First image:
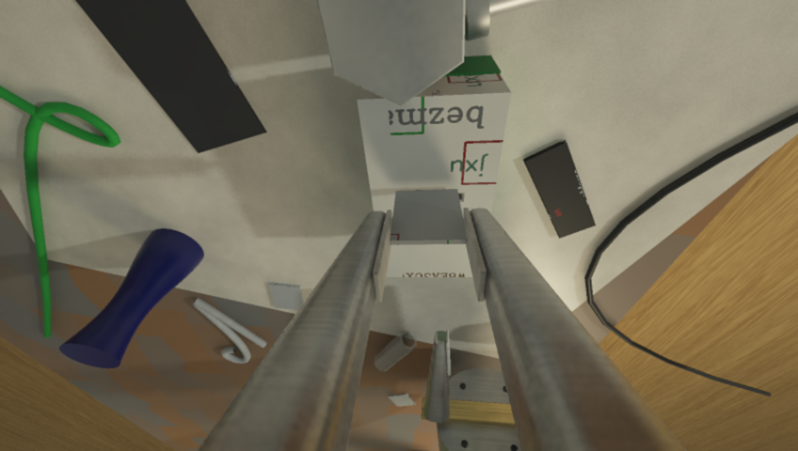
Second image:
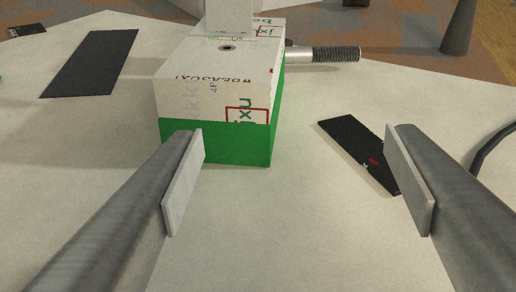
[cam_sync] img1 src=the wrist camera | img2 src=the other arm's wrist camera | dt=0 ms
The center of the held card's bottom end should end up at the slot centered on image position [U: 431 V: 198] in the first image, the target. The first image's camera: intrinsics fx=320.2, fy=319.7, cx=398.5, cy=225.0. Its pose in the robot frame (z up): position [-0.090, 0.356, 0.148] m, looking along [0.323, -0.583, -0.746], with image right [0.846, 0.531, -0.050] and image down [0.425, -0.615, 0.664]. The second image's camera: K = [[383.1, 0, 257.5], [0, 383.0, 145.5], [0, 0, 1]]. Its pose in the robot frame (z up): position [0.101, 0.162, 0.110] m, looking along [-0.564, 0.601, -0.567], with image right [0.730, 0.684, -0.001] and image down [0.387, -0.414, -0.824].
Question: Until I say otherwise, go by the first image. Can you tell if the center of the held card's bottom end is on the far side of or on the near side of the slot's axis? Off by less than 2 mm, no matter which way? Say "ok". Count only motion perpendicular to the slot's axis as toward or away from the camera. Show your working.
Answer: The first image: leading end at (426, 191), slot at (431, 198)
The second image: leading end at (229, 32), slot at (231, 39)
Let g be the gap along the axis, d the offset away from the first image's camera, and s the offset to the right in the first image
s ≈ -1.8 mm
In the first image it looks -2.5 mm out along the axis: 0.6 g + 0.8 d + 0.01 s = -2.5
In the second image it looks 3.6 mm out along the axis: 0.95 g - 0.32 d - 0.06 s = 3.6
Solving: g = 2.1 mm, d = -4.7 mm
=> Near side

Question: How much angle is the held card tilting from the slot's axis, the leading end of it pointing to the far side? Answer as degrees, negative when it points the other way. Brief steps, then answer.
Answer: If it were straight, the held card would be seen about 36° from end-on
It's seen about 29° from end-on
Its tail end leans 36 - 29 = 7° to the near side, so its leading end points to the far side
=> 7
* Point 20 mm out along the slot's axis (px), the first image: (432, 231)
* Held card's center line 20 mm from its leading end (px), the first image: (427, 220)
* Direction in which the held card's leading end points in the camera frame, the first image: [0.06, -0.58, 0.81]
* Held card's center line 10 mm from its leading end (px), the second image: (229, 12)
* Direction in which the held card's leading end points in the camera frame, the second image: [-0.01, 0.88, 0.47]
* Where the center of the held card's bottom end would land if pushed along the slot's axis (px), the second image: (229, 36)
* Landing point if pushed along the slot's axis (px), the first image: (426, 188)
